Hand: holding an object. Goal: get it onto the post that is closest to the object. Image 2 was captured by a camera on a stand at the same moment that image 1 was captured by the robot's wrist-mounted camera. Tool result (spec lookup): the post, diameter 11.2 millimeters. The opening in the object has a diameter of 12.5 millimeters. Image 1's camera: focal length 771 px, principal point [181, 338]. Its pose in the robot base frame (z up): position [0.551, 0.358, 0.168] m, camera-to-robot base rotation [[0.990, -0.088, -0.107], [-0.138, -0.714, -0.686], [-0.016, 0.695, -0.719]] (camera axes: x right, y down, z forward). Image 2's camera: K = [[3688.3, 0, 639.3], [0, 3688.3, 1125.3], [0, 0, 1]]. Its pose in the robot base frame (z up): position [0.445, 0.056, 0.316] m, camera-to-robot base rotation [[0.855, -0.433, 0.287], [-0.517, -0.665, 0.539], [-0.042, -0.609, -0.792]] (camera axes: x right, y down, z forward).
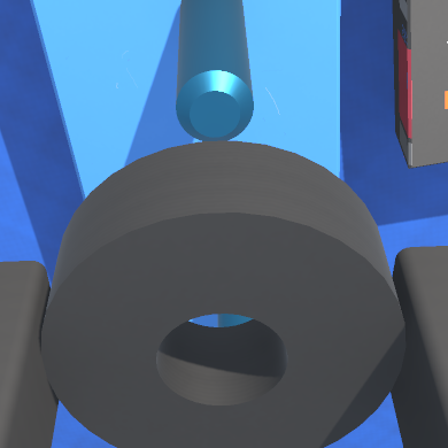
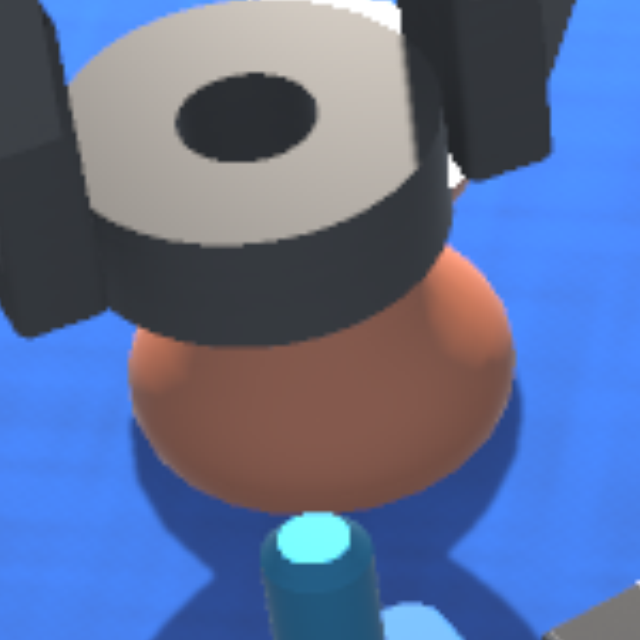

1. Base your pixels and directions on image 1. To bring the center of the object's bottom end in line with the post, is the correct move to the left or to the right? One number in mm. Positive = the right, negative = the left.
0.1
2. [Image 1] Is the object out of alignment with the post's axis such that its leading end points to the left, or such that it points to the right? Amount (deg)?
0°
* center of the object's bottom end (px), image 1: [219, 284]
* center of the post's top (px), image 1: [215, 114]
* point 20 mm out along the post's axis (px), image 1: [217, 193]
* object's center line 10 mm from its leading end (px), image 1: [221, 350]
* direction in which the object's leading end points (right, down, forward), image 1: [0.02, -0.69, 0.72]
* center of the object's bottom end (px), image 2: [263, 223]
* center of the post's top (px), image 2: [313, 538]
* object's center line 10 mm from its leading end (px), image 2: [249, 132]
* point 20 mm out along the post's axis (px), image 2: [289, 381]
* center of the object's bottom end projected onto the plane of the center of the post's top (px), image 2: [311, 535]
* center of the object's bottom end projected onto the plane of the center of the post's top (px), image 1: [214, 111]
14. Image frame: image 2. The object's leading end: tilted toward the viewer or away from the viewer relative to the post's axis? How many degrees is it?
0°
